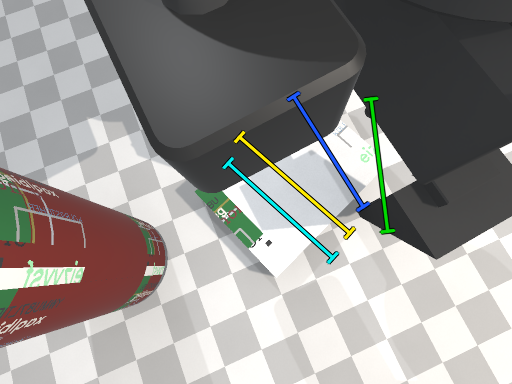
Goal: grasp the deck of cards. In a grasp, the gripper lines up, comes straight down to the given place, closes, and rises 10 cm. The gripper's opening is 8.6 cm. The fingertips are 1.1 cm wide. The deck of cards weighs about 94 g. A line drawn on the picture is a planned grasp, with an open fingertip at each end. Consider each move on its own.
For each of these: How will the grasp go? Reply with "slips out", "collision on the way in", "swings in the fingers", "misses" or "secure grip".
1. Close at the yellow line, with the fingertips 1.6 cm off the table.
secure grip
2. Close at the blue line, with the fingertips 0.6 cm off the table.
secure grip
